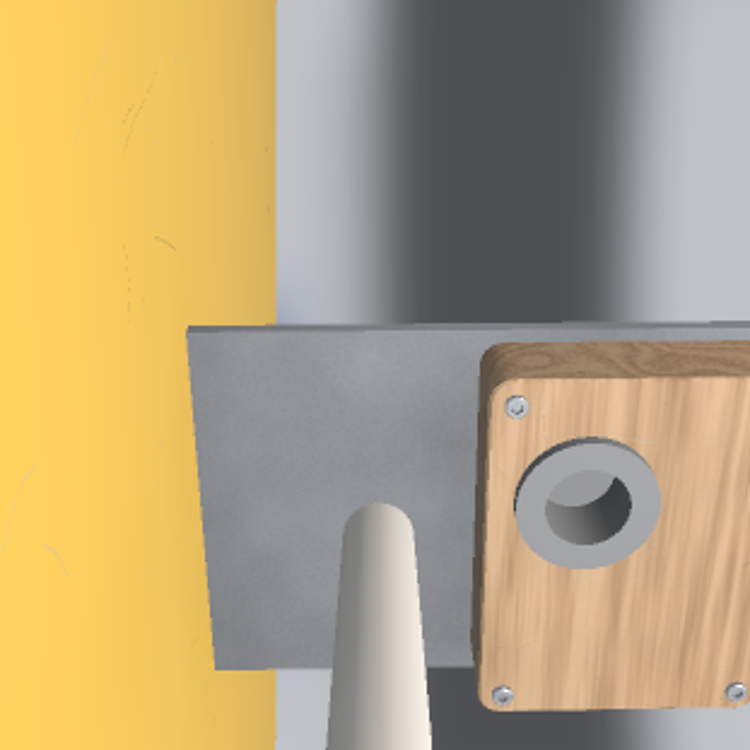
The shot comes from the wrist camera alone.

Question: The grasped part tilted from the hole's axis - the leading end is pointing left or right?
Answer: Left
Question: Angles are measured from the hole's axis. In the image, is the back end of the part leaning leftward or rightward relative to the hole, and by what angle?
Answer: Rightward, 2°
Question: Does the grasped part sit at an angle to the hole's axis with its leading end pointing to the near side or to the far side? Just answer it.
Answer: Far side
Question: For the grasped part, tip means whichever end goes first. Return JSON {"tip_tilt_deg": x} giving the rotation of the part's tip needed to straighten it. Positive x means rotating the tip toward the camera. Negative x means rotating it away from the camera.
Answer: {"tip_tilt_deg": 10}
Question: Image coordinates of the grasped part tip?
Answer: (378, 536)
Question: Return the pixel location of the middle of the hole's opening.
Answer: (588, 508)
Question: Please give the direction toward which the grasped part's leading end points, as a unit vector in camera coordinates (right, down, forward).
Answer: [-0.02, -0.25, 0.97]
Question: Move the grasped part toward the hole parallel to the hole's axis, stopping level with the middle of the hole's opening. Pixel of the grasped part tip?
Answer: (378, 516)
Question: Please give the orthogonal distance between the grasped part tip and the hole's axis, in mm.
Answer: 43
